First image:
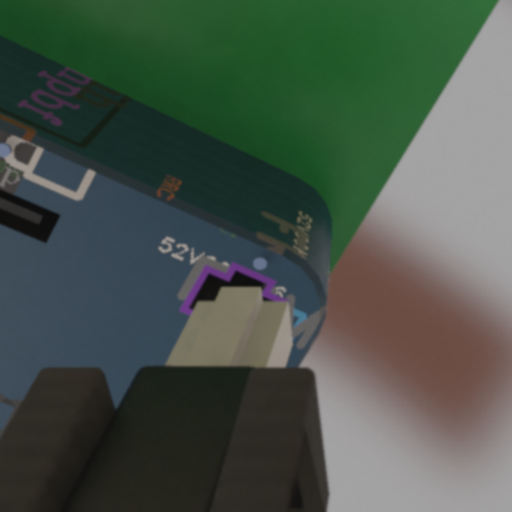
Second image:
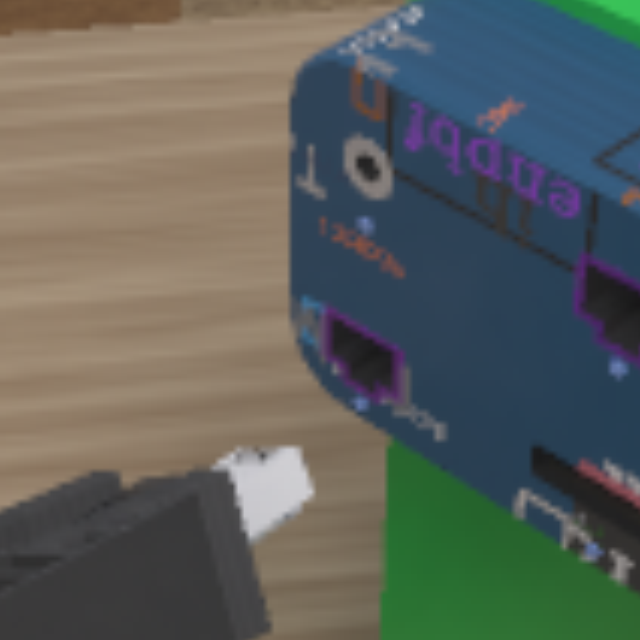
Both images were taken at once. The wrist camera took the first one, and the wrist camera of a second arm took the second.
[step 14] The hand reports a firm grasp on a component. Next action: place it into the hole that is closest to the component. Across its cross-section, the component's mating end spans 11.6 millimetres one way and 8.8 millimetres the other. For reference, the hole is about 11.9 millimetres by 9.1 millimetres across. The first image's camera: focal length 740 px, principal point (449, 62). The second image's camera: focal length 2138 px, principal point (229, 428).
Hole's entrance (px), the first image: (234, 305)
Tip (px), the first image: (246, 321)
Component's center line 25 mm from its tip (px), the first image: (176, 493)
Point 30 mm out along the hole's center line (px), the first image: (191, 462)
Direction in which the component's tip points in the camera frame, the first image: [0.02, -0.34, 0.94]
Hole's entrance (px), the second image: (362, 353)
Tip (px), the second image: (275, 471)
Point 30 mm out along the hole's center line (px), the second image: (194, 465)
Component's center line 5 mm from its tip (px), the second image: (250, 488)
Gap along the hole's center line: 16 mm
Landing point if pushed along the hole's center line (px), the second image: (362, 412)
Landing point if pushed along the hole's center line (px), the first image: (262, 254)
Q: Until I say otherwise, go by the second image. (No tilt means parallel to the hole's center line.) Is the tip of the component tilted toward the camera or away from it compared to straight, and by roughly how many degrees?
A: Away from the camera, 8°
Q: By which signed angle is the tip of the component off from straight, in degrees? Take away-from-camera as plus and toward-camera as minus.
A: +8°
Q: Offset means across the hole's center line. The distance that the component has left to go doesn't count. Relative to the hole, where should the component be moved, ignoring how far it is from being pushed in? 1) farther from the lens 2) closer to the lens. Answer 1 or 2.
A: 2
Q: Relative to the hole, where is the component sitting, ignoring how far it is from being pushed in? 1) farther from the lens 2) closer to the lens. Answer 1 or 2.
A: 1
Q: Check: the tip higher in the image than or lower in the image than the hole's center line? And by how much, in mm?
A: Lower, 6 mm
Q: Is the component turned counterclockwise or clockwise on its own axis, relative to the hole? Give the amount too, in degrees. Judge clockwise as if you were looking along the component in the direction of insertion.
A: Counterclockwise, 32 degrees
